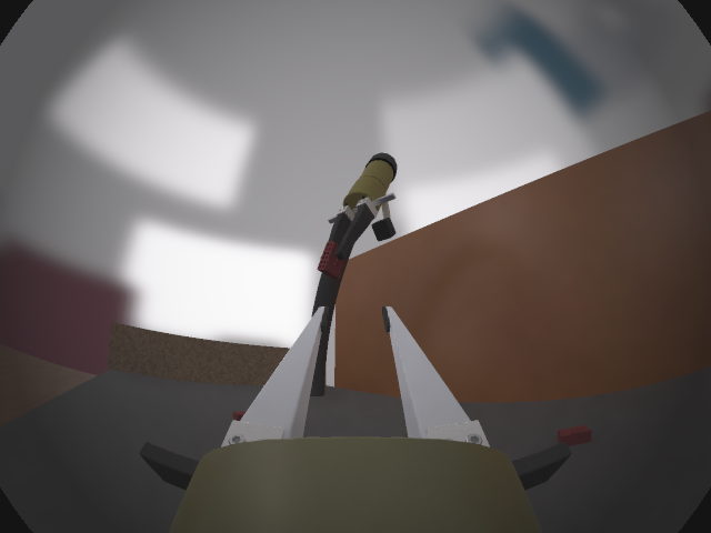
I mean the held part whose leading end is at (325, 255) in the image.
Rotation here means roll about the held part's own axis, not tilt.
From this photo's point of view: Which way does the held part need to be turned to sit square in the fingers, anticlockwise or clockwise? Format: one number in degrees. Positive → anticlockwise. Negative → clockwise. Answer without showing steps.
13
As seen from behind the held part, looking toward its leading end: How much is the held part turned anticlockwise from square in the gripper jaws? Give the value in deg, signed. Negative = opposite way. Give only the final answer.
13
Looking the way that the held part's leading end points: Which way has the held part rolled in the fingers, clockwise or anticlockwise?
Anticlockwise
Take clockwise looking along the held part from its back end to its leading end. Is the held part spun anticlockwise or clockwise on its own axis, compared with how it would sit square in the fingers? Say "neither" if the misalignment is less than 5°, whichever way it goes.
Anticlockwise
